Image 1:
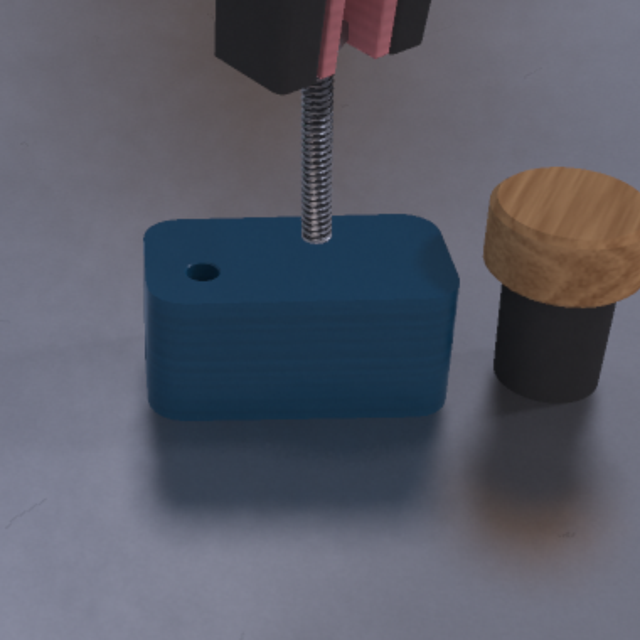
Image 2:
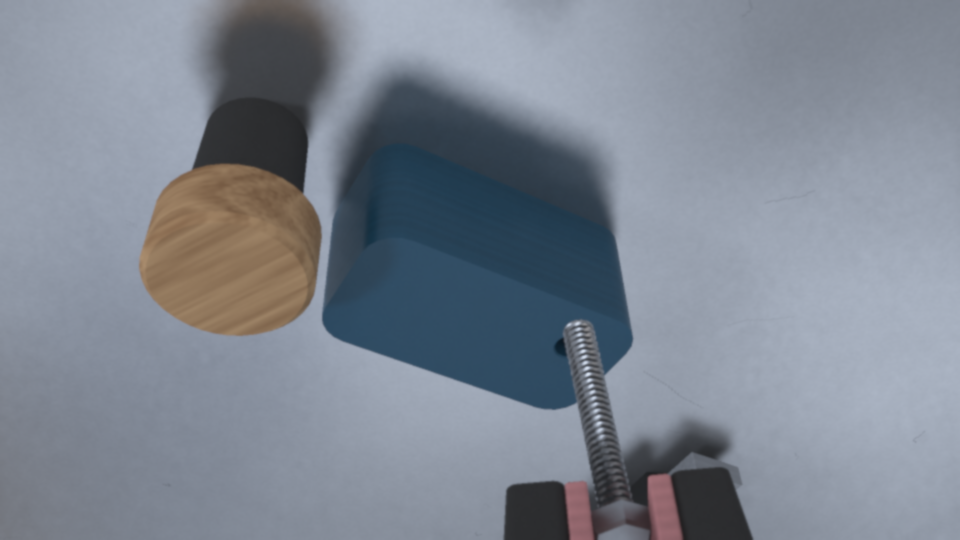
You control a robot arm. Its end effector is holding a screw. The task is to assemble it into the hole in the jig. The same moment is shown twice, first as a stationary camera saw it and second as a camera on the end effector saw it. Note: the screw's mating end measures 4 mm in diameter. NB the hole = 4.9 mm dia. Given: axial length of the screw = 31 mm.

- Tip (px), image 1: (316, 236)
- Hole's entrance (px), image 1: (202, 271)
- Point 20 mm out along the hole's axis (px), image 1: (204, 151)
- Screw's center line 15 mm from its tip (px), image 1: (317, 136)
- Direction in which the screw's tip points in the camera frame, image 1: [0.10, 0.84, 0.53]
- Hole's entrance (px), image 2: (570, 347)
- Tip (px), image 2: (578, 329)
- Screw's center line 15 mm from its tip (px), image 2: (598, 423)
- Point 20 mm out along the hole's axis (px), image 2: (583, 454)
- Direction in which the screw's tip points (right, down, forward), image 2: [-0.09, -0.69, 0.72]
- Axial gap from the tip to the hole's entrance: 17 mm
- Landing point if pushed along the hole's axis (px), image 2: (566, 236)
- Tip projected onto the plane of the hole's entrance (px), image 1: (309, 346)

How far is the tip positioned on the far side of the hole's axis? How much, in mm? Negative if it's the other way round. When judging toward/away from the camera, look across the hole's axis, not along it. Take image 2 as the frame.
-23

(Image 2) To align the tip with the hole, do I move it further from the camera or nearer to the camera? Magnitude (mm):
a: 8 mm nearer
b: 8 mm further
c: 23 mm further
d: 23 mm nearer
c

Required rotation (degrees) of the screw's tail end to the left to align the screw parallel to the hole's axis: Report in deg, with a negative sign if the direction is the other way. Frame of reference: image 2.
4

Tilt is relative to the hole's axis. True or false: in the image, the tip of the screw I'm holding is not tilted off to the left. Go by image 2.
False
